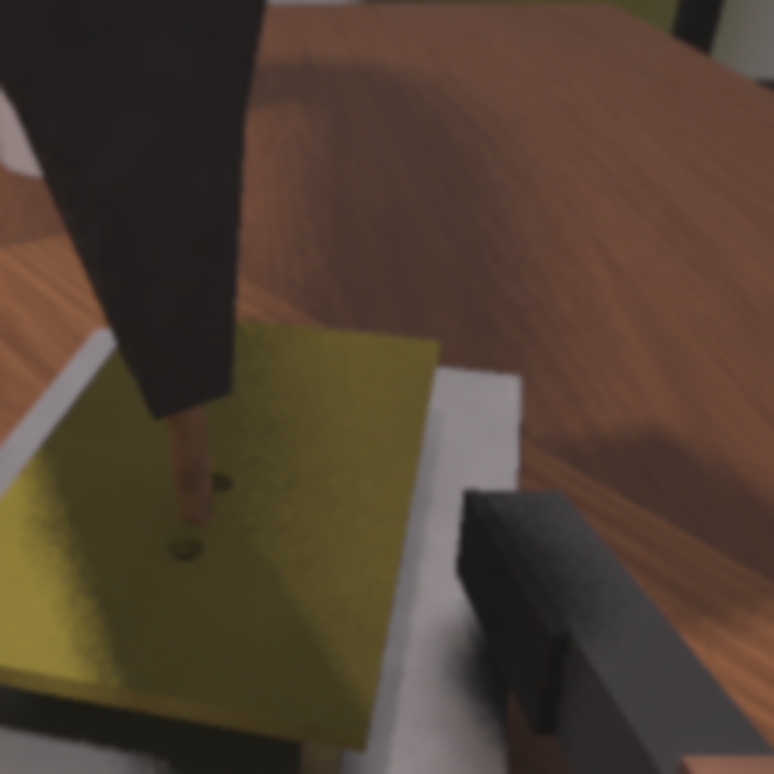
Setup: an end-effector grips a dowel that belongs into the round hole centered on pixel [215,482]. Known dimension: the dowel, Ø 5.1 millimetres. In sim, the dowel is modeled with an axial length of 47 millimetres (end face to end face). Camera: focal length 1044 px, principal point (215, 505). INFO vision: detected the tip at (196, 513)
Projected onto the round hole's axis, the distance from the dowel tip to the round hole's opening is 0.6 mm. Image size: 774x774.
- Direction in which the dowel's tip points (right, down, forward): [0.07, 0.72, 0.69]
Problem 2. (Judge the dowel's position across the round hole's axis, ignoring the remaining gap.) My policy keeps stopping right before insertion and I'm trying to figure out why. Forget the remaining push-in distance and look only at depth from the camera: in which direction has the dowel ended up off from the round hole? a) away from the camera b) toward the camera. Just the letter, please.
b
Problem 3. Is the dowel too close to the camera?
Yes.
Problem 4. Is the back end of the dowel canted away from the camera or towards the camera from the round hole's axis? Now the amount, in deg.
Towards, 9 deg
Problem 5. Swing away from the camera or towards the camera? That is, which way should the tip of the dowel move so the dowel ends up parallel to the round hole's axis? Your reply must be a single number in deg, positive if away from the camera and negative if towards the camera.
-9
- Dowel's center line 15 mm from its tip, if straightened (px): (195, 423)
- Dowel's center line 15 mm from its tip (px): (187, 433)
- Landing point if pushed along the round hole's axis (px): (196, 516)
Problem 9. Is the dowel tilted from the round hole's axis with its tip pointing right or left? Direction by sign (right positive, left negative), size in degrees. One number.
4
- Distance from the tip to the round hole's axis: 9 mm
